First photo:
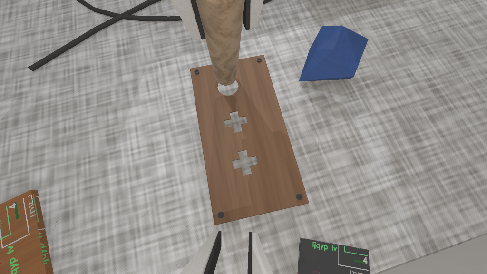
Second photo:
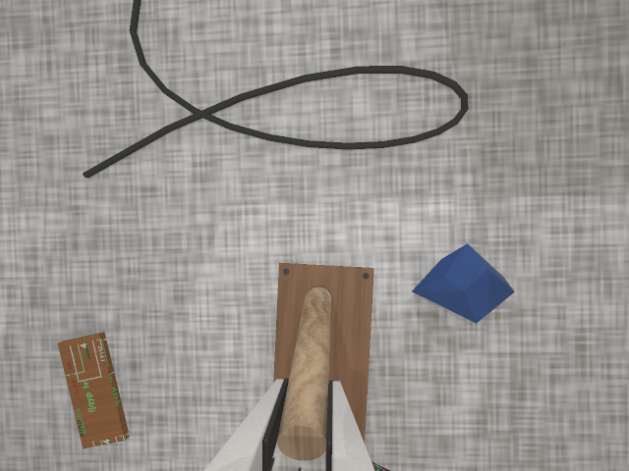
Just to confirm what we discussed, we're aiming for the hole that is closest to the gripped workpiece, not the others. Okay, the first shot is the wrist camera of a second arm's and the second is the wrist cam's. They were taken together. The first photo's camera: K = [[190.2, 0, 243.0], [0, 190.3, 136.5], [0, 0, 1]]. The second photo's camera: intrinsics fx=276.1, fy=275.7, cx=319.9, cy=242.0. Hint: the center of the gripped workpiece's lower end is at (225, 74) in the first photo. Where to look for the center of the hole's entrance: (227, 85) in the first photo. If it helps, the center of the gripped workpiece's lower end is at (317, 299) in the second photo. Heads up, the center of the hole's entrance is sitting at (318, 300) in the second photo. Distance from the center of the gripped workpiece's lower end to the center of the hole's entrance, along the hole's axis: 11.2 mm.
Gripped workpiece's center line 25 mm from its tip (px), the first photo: (224, 62)
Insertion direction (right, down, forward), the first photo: [0.01, 0.31, 0.95]
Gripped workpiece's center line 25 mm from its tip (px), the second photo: (315, 323)
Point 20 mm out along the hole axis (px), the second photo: (316, 307)
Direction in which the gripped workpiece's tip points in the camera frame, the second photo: [0.05, -0.34, 0.94]
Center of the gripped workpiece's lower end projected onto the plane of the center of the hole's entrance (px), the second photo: (318, 296)
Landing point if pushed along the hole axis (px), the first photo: (227, 82)
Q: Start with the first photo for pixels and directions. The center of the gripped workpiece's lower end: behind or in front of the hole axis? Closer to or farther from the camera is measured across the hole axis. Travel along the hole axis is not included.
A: Behind
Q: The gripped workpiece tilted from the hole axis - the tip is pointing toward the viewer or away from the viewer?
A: Away
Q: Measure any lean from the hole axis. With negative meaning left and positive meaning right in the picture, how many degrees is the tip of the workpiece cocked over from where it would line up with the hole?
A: -2°
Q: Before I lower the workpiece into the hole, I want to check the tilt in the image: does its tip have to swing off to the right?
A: Yes
